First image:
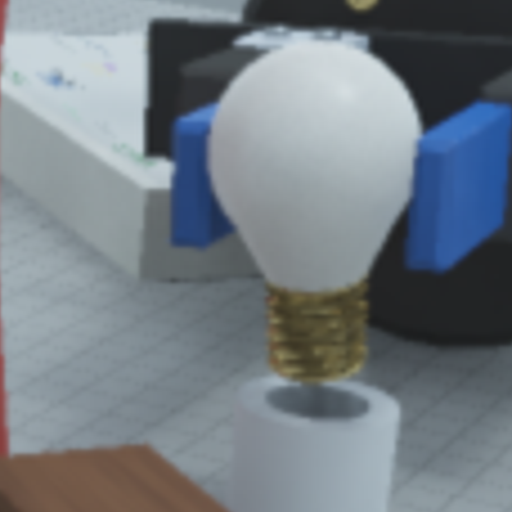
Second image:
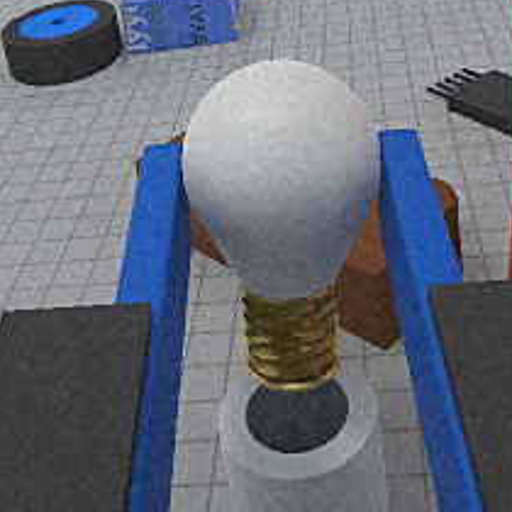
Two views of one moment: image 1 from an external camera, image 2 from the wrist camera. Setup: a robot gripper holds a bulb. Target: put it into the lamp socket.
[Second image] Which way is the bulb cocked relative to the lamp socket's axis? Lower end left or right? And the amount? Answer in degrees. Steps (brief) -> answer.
Lower end at x=293, y=364
30 mm back along its center line: x=281, y=165
If it were straight, that would be at x=264, y=185
The difference has a component of 19.9 px right
At about 7.28 px/mm, that's 19.9 / 7.28 = 2.7 mm
Its top leans asin(2.7 / 30) = 5° that way, so its lower end points left
Answer: 5° left
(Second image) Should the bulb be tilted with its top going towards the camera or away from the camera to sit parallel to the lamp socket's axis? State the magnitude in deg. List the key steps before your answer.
Lower end at x=293, y=364
30 mm back along its center line: x=281, y=165
If it were straight, that would be at x=264, y=185
The difference has a component of 19.6 px away from the camera
At about 4.0 px/mm, that's 19.6 / 4.0 = 4.9 mm
Its top leans asin(4.9 / 30) = 9° that way, so its lower end points towards the camera
Answer: 9° towards
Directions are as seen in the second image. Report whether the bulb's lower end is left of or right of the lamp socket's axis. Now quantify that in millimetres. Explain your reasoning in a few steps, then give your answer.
Lower end at x=293, y=364, lamp socket at x=296, y=409
Gap along the axis ≈ 6.2 mm
Pushed straight in, it lands at x=298, y=398
Its miss has a component of 3.6 px right
Scale that way ≈ 6.88 px/mm
Offset = 3.6 / 6.88 = 0.5 mm
Answer: 0.5 mm right
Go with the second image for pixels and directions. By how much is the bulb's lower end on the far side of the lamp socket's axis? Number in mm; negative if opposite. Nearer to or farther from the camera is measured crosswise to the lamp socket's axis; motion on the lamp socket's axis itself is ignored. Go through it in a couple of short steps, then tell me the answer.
The second image: lower end at x=293, y=364, lamp socket at x=296, y=409
The first image: lower end at x=316, y=363, lamp socket at x=317, y=401
Let g be the gap along the axis, d the offset away from the second image's camera, and s the offset to the right in the second image
s ≈ 0.5 mm
In the second image it looks 5.8 mm out along the axis: 0.71 g + 0.7 d = 5.8
In the first image it looks 5.3 mm out along the axis: 0.95 g - 0.32 d + 0.06 s = 5.3
Solving: g = 6.2 mm, d = 2.0 mm
Answer: +2.0
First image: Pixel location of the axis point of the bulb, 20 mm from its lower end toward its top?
x=315, y=228
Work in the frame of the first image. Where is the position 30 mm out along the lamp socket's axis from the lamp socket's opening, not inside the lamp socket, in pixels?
x=343, y=191
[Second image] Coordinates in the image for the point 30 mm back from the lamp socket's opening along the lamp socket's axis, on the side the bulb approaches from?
x=268, y=233
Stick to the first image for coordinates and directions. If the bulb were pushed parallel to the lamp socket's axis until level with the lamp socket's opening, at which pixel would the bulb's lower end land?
x=311, y=405
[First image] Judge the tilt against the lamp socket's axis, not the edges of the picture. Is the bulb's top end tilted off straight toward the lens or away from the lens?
Toward the lens, 8 degrees.
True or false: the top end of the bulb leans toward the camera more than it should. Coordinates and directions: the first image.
True
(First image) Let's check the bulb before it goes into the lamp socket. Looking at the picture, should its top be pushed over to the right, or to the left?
Right
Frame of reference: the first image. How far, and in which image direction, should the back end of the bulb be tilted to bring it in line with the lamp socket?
7° to the right
